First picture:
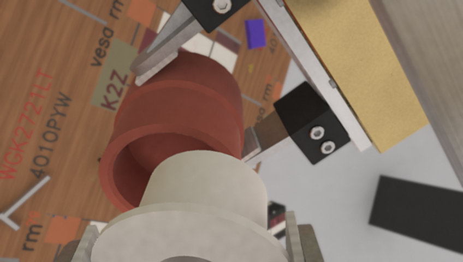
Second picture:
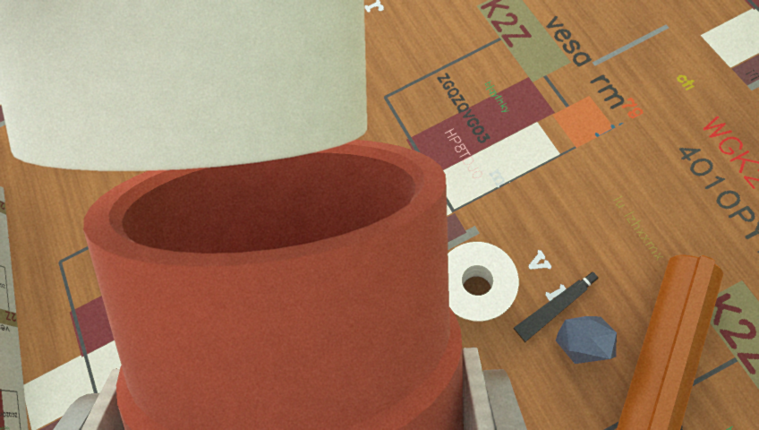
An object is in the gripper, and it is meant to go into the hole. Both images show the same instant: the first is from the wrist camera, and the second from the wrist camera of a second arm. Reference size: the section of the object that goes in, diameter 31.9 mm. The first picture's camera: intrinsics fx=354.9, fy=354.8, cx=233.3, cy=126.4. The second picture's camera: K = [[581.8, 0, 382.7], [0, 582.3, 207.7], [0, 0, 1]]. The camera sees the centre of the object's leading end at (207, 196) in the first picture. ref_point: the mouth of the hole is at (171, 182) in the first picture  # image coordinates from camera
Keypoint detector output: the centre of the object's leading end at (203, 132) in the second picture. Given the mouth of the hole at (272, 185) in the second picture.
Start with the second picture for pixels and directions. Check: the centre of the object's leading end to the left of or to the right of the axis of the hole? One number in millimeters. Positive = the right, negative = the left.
-6.3
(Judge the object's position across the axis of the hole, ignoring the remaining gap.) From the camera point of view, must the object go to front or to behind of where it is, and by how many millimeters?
To behind, 10.3 mm
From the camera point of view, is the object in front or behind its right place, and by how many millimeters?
In front, 10.3 mm
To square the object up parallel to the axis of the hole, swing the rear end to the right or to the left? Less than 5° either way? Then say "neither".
neither
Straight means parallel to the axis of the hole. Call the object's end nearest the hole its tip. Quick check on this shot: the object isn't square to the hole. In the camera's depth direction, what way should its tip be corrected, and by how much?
Away from the camera, 4°
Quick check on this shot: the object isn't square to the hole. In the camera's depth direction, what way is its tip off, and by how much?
Toward the camera, 4°
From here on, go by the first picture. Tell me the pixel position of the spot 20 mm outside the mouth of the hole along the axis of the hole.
(160, 237)
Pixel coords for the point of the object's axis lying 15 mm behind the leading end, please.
(198, 243)
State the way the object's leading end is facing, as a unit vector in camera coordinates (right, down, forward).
[0.08, -0.57, 0.82]
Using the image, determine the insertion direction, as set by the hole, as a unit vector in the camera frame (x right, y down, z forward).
[-0.01, -0.57, 0.82]
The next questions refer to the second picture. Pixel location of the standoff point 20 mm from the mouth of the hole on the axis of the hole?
(247, 12)
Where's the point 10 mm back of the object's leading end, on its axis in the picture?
(191, 24)
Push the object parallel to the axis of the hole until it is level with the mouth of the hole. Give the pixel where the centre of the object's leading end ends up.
(220, 225)
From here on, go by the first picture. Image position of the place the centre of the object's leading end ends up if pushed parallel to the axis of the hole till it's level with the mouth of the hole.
(209, 172)
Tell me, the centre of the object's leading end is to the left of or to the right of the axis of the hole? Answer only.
Right
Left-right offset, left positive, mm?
-10.6 mm
